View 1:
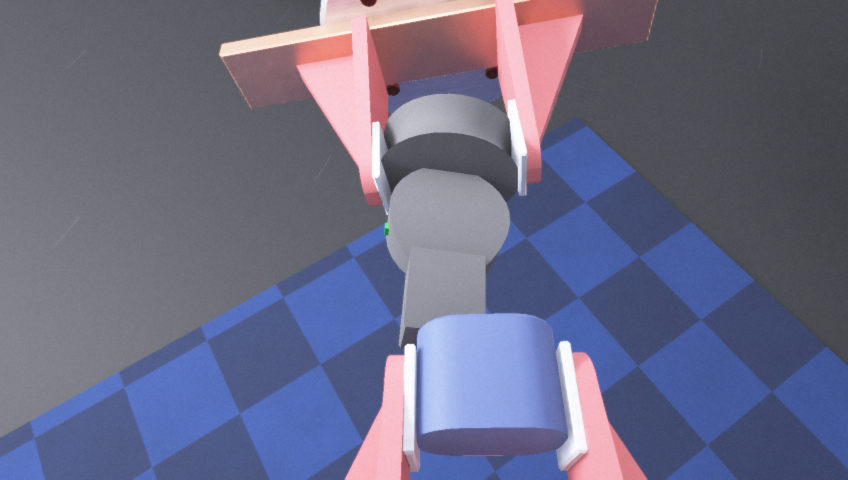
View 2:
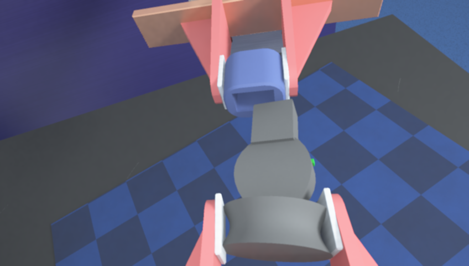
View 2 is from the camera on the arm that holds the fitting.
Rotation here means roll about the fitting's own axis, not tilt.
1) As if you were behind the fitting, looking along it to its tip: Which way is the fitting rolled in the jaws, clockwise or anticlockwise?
anticlockwise

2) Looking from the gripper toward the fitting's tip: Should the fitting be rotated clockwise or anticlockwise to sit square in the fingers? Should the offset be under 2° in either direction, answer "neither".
clockwise

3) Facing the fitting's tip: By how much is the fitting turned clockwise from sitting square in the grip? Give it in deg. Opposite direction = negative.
17

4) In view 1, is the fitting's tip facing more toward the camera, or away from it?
toward
